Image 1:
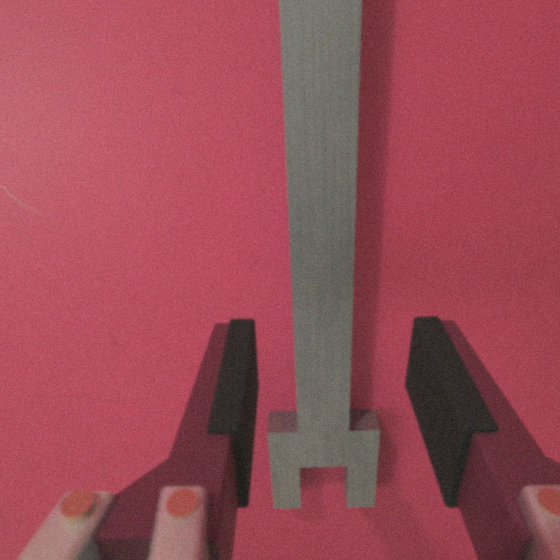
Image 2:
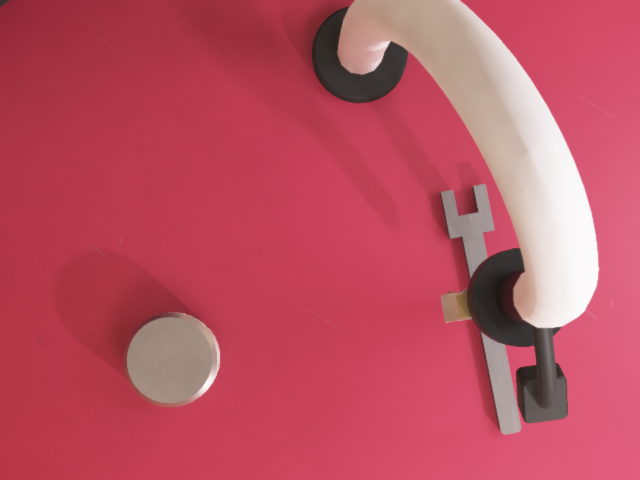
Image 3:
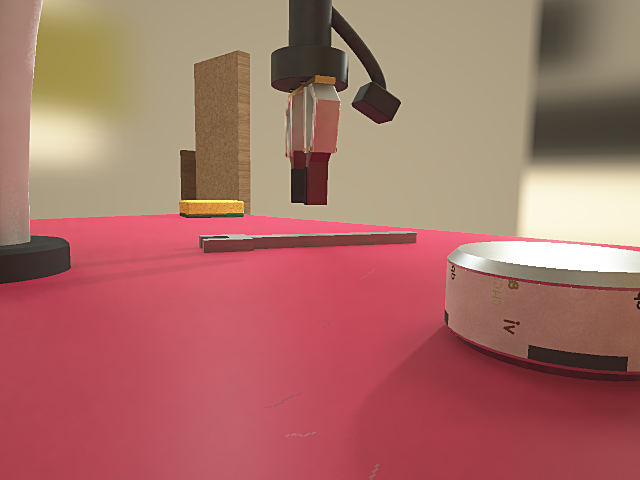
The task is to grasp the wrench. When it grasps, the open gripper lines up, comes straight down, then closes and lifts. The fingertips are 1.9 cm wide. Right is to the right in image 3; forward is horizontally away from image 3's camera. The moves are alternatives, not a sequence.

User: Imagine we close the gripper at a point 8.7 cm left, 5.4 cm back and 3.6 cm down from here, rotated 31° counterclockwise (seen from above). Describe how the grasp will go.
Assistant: It swings in the fingers, since they grip too far from its center of mass.

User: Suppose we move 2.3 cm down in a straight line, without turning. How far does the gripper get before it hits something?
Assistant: All the way

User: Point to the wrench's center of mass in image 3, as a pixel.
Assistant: (307, 240)

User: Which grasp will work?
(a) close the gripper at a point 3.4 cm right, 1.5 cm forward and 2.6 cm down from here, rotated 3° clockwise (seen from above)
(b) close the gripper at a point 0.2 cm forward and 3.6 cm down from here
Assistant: (b)

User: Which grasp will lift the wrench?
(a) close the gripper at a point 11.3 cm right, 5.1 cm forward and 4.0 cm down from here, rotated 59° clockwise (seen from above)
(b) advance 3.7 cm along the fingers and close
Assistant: (b)

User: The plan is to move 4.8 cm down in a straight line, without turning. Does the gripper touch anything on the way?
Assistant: Yes
